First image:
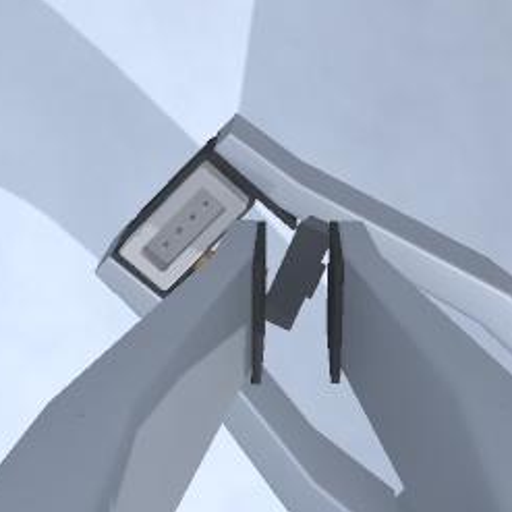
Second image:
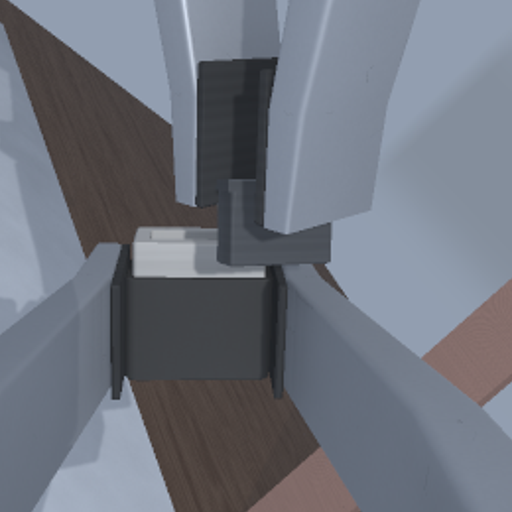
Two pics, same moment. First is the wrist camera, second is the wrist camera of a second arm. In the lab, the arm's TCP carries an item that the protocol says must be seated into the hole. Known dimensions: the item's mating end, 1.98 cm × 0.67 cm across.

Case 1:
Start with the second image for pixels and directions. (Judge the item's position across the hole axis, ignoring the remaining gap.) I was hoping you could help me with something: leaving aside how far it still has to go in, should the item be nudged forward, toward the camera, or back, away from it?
back
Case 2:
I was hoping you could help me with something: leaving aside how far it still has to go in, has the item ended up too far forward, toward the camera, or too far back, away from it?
forward
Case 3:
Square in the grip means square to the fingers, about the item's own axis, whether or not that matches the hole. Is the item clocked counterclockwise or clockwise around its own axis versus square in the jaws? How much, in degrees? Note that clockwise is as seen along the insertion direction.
23° clockwise
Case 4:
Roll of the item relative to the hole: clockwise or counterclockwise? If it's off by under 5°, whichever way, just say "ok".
counterclockwise
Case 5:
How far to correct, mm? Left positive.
14.3 mm
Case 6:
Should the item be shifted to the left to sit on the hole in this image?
Yes
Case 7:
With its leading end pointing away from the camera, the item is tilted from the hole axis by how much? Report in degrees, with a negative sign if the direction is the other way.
-10
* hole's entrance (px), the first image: (182, 230)
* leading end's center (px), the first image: (305, 261)
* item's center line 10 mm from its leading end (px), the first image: (298, 271)
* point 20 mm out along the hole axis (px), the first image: (165, 260)
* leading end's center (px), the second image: (274, 262)
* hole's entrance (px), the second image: (200, 235)
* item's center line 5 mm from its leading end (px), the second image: (275, 234)
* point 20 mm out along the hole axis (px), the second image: (201, 138)
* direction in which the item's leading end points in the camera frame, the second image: [-0.02, 1.00, 0.03]
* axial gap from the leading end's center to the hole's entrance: 0.0012 m
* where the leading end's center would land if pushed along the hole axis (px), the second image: (274, 269)
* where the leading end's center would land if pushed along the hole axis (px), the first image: (305, 259)
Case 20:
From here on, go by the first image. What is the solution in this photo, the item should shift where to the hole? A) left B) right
A
